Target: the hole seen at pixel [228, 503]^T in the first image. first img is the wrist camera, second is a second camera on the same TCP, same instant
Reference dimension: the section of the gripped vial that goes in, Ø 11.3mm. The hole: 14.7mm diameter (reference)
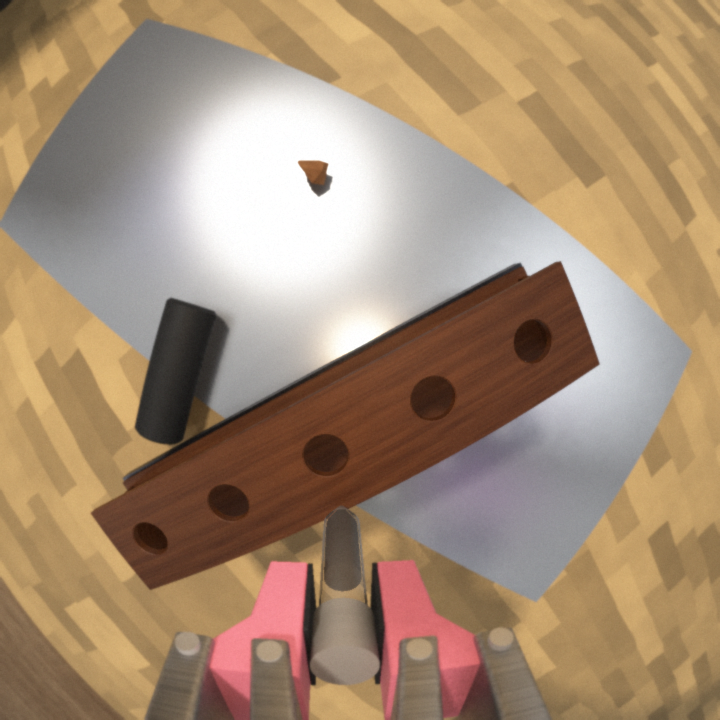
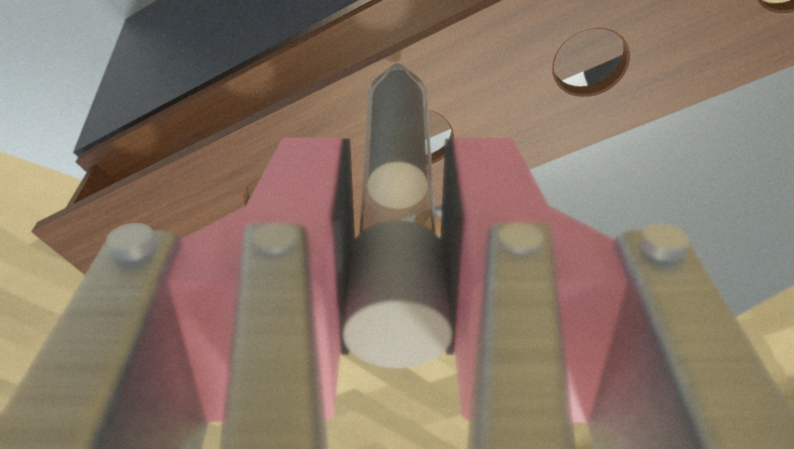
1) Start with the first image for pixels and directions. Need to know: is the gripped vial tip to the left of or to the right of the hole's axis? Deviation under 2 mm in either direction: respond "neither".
right
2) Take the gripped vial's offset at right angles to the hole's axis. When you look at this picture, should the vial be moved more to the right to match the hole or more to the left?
left
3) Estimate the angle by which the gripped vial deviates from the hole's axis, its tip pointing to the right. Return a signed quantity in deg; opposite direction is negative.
1
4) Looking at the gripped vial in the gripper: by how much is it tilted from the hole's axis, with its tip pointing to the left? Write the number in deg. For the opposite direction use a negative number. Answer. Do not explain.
-1
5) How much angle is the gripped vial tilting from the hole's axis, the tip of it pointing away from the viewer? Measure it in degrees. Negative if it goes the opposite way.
0
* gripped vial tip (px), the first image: (341, 509)
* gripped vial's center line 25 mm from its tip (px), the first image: (342, 551)
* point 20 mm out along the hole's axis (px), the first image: (213, 534)
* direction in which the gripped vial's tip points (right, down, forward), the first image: [-0.05, -0.14, 0.99]
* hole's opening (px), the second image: (590, 63)
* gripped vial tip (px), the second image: (397, 69)
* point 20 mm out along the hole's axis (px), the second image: (613, 117)
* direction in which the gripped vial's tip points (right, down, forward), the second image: [0.00, -0.68, 0.74]
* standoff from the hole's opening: 2.4 mm
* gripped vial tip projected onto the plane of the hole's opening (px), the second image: (397, 63)
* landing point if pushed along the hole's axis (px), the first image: (341, 505)
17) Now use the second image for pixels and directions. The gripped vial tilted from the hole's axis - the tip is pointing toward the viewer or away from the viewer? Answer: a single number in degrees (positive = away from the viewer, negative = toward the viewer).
-1
